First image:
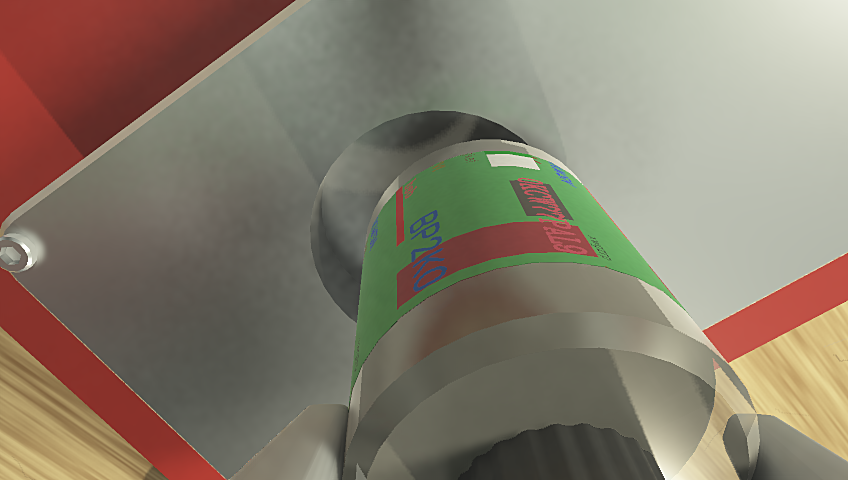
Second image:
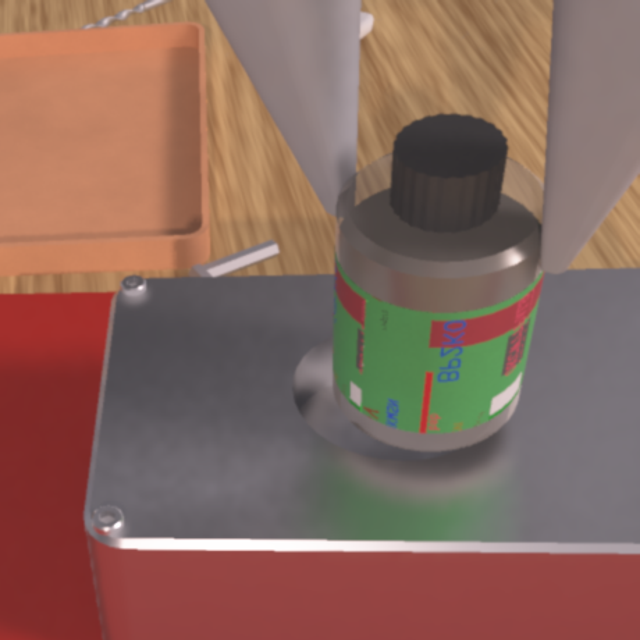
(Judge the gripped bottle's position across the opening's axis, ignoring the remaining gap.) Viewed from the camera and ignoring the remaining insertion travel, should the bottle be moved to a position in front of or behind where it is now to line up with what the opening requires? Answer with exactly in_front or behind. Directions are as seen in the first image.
in_front
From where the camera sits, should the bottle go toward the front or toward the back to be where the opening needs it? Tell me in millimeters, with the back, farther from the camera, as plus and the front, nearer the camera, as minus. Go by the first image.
-2 mm
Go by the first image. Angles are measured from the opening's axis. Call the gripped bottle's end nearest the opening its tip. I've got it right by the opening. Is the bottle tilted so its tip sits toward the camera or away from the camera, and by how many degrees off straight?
Tip toward the camera, 5°
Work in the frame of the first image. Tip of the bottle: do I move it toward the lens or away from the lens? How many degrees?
Away from the lens, 5°
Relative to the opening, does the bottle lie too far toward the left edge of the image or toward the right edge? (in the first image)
It lies too far toward the right edge.
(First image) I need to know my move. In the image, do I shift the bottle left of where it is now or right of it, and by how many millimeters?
Left of it, 7 mm
